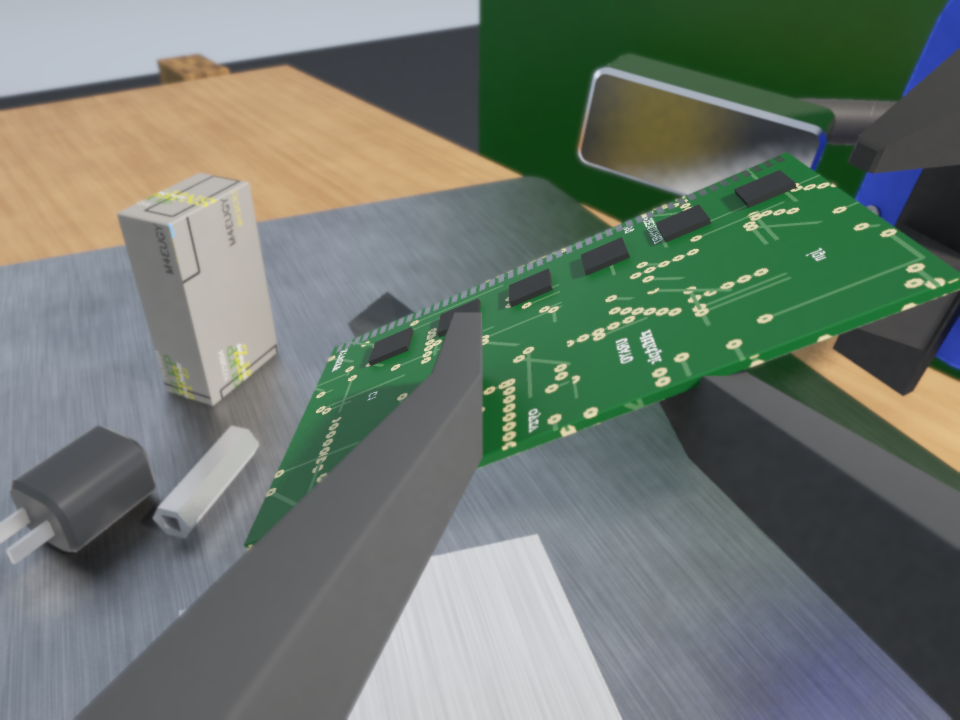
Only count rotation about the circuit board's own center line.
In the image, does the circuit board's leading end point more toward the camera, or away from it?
away
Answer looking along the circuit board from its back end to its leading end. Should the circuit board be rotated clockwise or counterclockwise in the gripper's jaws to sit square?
clockwise
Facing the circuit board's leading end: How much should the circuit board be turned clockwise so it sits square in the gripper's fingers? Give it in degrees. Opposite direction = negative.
-25
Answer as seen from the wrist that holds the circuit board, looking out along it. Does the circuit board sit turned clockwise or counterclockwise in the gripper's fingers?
counterclockwise
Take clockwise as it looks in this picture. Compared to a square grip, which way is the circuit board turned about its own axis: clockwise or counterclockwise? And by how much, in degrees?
25° counterclockwise
